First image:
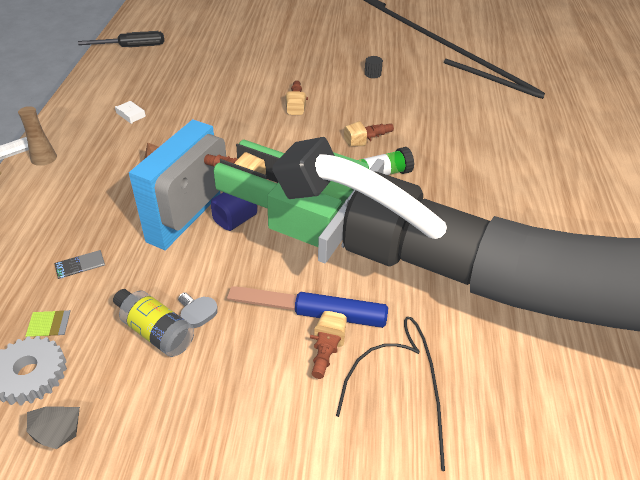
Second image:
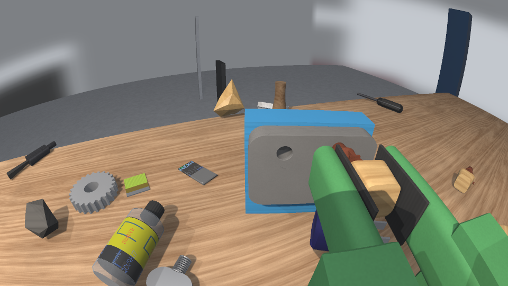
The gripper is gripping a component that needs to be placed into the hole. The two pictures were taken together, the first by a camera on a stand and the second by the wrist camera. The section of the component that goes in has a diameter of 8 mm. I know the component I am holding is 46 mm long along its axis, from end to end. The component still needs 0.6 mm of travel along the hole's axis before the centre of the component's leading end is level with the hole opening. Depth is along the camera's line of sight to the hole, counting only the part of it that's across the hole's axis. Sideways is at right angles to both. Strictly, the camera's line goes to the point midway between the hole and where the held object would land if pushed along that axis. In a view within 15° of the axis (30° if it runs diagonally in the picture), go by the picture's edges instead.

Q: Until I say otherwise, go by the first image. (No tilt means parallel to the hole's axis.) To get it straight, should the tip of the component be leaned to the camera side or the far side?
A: Lean it 4° to the camera side.
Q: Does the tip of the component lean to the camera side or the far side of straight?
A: It leans to the far side, by 4°.
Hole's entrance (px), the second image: [284, 153]
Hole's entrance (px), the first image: [184, 183]
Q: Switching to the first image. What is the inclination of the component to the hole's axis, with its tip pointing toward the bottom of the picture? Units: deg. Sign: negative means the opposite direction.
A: 5
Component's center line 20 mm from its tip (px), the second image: [353, 167]
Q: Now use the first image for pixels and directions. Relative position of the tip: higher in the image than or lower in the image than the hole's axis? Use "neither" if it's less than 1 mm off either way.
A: Higher
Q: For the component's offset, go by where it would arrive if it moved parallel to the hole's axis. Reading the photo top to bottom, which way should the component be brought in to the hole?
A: Toward the bottom
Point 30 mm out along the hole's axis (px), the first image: [219, 196]
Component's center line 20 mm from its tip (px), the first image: [229, 164]
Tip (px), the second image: [338, 149]
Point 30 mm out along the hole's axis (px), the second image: [294, 193]
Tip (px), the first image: [207, 159]
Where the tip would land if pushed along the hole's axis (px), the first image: [206, 159]
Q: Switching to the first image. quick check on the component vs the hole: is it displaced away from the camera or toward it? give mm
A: away from the camera, 18 mm
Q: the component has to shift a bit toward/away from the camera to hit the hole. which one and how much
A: toward, 18 mm
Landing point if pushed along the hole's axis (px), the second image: [337, 148]
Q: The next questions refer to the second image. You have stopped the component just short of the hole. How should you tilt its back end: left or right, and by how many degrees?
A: Left, 3°
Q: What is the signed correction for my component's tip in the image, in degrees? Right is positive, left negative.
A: 3°
